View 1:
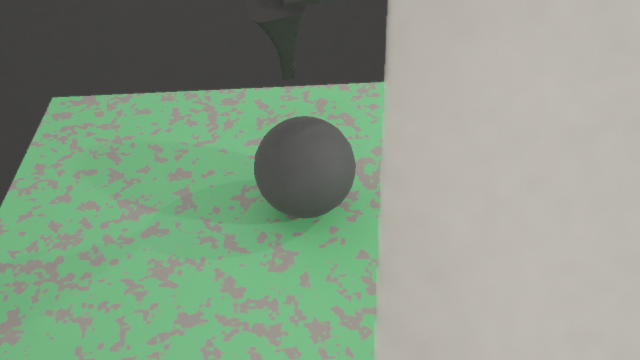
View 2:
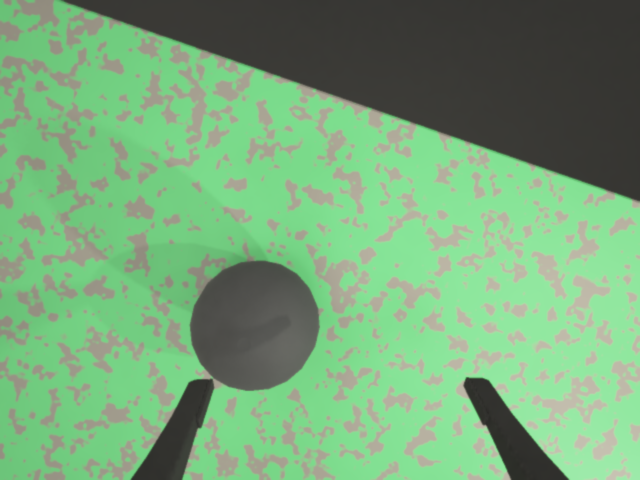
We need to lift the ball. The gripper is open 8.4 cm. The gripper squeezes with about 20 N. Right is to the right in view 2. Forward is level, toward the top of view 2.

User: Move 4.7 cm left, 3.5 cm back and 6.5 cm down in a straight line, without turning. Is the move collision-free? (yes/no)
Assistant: yes
